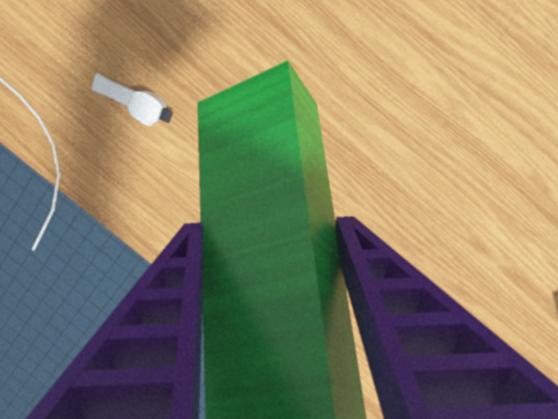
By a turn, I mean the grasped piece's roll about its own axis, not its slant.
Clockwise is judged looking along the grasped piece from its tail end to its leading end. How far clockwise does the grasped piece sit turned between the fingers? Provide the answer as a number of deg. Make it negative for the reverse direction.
-30

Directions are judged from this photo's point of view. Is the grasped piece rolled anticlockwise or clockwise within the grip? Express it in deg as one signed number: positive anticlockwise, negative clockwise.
30

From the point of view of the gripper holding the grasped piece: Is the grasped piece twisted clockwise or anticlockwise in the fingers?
anticlockwise
